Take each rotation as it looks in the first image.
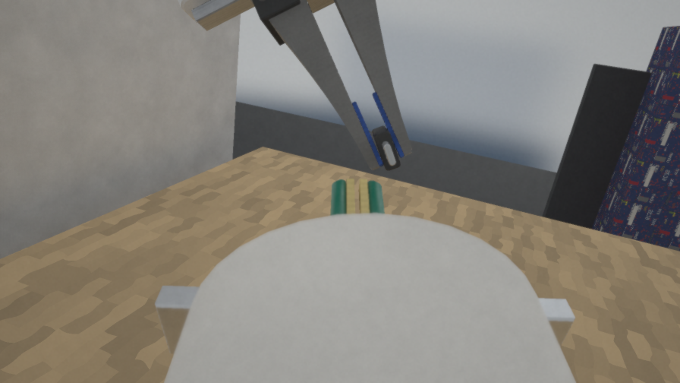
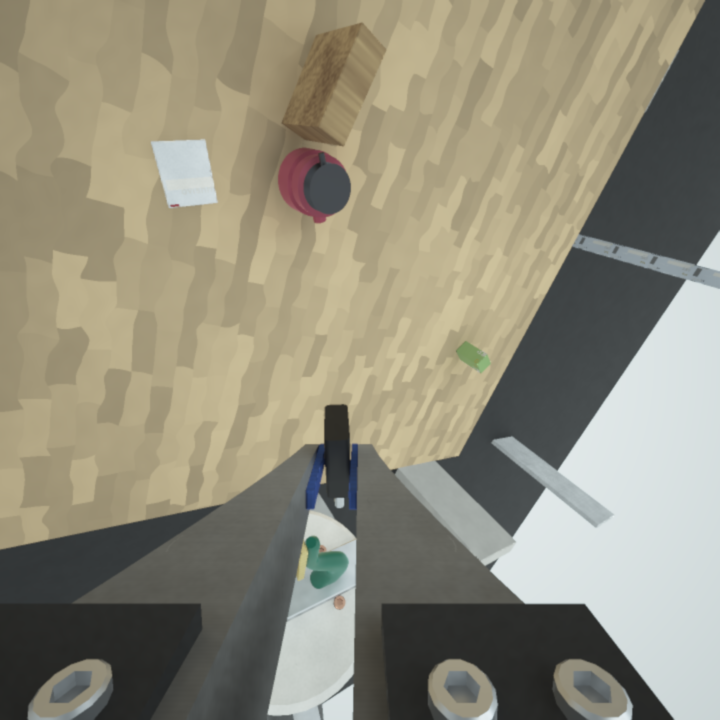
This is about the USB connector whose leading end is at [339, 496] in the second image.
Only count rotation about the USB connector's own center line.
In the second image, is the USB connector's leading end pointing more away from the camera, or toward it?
away
